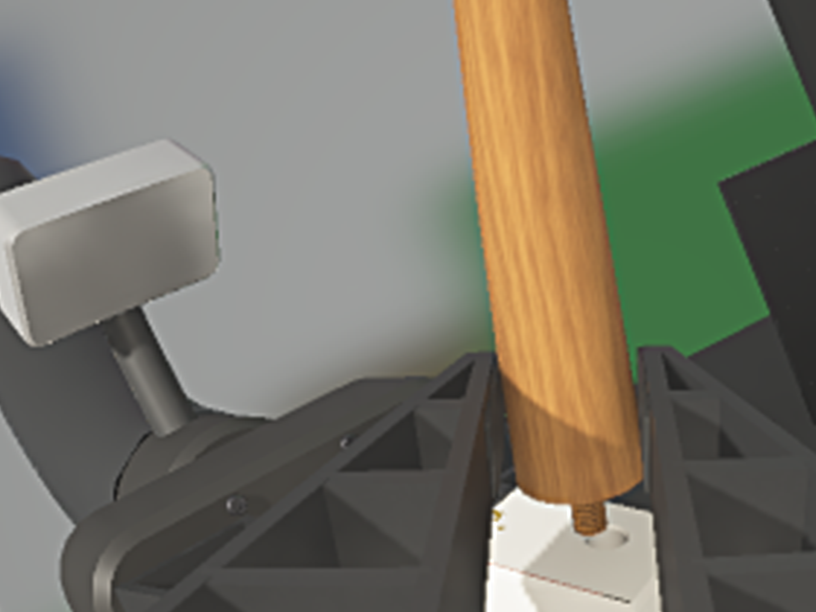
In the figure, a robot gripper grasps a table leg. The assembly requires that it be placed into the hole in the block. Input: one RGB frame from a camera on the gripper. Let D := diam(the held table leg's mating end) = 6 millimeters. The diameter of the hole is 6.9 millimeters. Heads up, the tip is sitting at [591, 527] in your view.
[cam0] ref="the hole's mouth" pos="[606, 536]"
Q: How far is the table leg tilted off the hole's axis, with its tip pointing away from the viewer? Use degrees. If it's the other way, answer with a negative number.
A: -1

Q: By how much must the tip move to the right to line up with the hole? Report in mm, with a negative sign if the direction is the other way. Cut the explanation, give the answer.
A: 2.5

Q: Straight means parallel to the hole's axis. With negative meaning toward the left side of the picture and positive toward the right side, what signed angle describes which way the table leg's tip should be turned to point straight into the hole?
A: -6°
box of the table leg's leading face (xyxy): [574, 518, 608, 536]
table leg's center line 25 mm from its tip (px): [569, 392]
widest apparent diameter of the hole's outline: 40 px
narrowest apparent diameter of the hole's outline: 22 px
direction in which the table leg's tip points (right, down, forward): [0.12, 0.92, 0.38]
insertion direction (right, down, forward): [0.02, 0.92, 0.39]
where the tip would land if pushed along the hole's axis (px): [591, 541]
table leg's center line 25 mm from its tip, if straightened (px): [585, 392]
